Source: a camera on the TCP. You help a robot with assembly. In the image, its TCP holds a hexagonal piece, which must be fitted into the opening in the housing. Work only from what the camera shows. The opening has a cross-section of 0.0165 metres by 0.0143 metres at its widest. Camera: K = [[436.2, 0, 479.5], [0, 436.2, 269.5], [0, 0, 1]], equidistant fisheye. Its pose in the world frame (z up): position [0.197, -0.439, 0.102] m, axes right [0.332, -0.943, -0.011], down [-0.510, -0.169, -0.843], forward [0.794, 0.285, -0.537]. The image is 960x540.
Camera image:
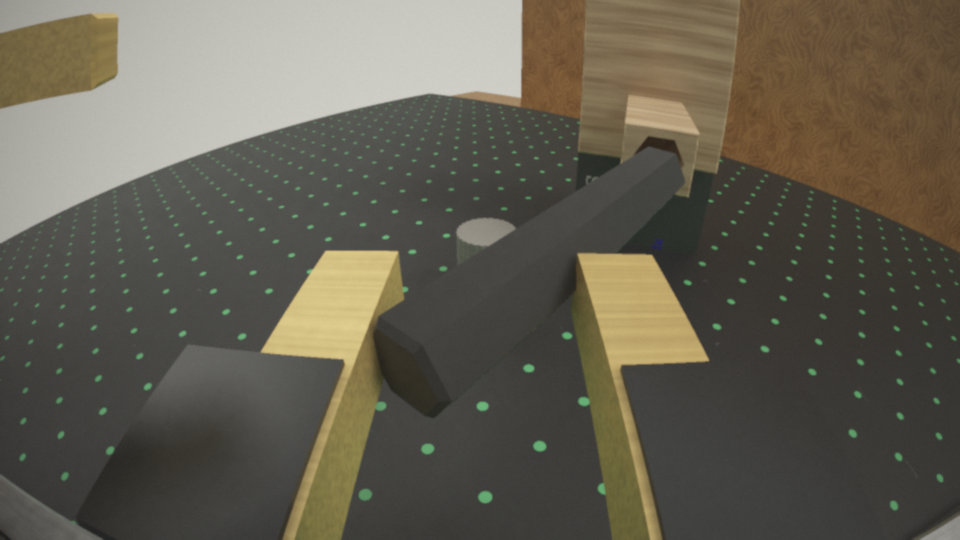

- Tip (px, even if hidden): x=660, y=172
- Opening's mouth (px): x=658, y=160
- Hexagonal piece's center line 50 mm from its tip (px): x=571, y=243
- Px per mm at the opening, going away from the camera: 3.2
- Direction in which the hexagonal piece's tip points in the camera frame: [0.65, -0.44, 0.62]
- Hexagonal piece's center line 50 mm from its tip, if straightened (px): x=668, y=263
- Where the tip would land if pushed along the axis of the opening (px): x=658, y=160
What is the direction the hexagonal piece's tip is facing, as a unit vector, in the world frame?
[0.93, -0.36, 0.03]
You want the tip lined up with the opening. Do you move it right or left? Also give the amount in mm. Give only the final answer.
0.0 mm
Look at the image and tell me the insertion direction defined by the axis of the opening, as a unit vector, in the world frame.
[1.00, 0.00, 0.00]
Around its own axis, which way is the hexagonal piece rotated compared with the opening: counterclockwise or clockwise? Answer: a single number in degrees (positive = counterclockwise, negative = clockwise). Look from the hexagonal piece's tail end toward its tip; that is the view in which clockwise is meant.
0
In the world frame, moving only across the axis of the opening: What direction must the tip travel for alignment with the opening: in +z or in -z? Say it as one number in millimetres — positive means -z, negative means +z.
+0.1
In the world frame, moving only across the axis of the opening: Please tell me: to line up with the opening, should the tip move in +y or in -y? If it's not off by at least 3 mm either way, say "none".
none
